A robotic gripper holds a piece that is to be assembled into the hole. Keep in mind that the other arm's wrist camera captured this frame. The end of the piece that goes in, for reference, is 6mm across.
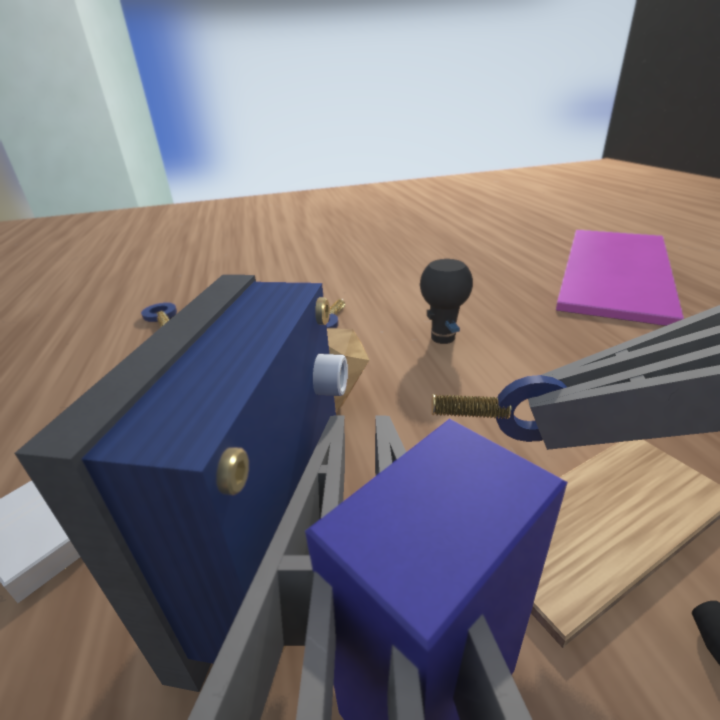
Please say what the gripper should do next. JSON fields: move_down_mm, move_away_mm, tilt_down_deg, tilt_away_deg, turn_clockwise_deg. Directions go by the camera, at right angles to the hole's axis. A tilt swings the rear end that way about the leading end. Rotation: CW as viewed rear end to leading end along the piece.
{"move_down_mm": -6.2, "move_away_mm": -8.5, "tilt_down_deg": 1, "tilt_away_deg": -7, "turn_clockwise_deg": 0}
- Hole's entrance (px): (343, 375)
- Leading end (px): (432, 404)
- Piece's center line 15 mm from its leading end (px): (488, 407)
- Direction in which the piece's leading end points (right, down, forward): [-1.00, -0.04, 0.06]
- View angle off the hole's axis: 78°
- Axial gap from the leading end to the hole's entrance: 23.2 mm
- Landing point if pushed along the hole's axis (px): (348, 399)
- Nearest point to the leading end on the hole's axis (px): (433, 380)
